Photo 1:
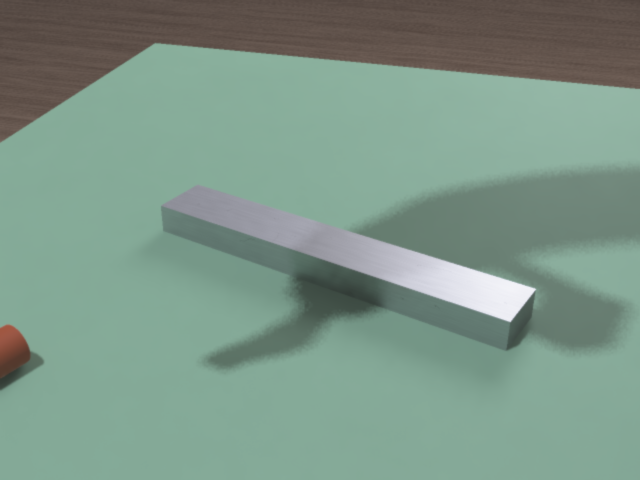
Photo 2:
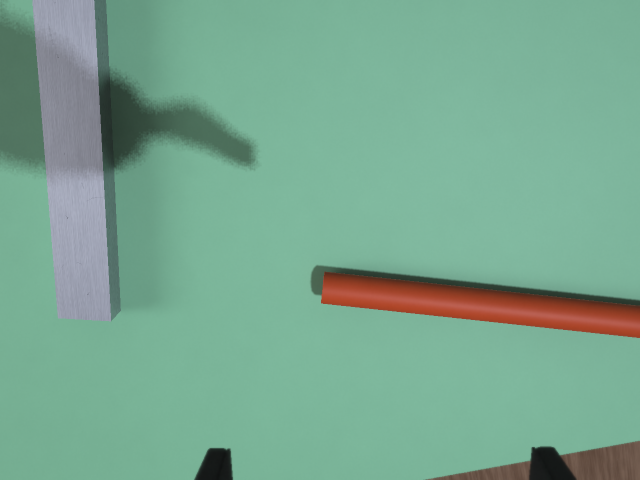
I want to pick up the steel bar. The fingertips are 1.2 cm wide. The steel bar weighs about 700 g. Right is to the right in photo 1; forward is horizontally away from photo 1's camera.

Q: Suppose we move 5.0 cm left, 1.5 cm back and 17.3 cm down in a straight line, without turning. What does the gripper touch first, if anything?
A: Nothing
